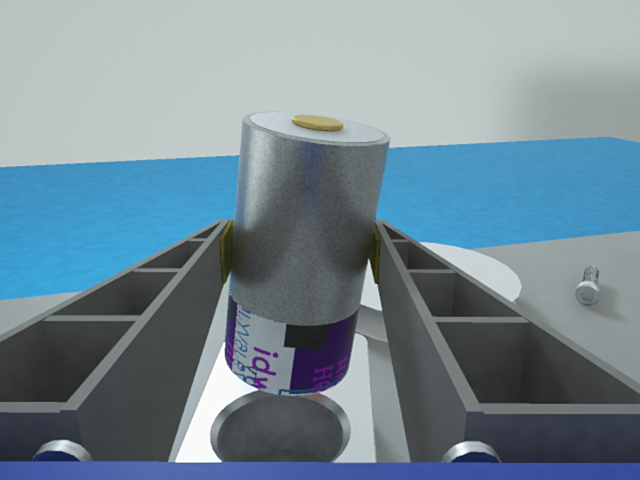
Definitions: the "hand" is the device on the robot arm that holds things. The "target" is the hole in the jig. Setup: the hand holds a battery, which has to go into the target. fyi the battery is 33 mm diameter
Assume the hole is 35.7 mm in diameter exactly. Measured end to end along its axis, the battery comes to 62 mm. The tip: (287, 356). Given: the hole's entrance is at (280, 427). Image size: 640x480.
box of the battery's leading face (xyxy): [224, 323, 348, 396]
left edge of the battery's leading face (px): (224, 352)
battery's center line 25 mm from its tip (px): (298, 271)
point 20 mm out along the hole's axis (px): (279, 366)
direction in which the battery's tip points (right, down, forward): [-0.13, 0.92, 0.37]
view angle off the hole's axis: 52°
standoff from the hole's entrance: 24.3 mm
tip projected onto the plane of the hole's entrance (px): (288, 432)
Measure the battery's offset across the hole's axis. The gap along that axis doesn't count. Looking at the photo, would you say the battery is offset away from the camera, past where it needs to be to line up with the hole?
No
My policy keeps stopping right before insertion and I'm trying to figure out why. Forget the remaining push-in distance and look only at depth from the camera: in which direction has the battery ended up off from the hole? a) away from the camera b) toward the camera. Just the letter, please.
b
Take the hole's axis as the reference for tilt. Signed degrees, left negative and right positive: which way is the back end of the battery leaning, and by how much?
+7°
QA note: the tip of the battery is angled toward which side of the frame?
Left
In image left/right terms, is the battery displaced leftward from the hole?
No
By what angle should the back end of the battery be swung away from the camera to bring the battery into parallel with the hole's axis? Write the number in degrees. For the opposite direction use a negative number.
3
